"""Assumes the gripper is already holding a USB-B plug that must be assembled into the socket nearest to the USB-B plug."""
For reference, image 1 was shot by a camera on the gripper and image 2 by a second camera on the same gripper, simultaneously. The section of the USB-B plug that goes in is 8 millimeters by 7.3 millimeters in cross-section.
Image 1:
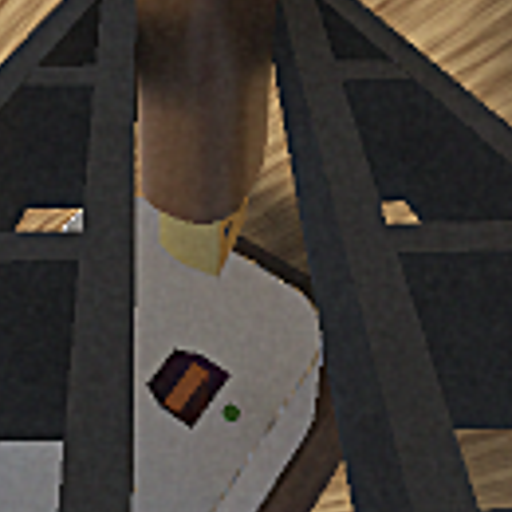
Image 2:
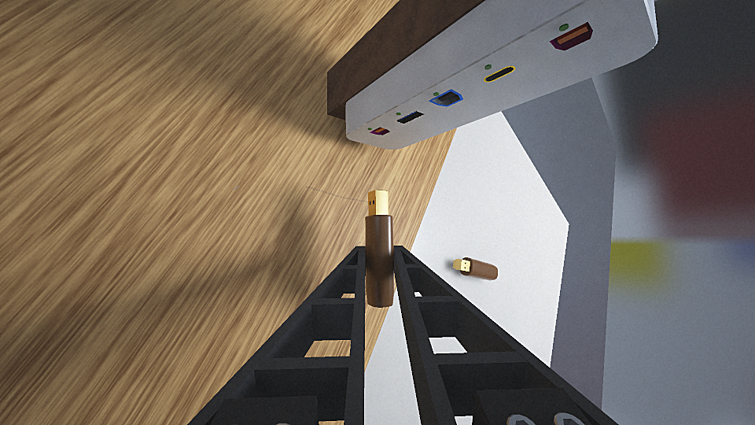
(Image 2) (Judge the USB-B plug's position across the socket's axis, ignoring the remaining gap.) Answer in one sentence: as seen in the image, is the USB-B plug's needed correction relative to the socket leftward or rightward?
Its needed correction is rightward.
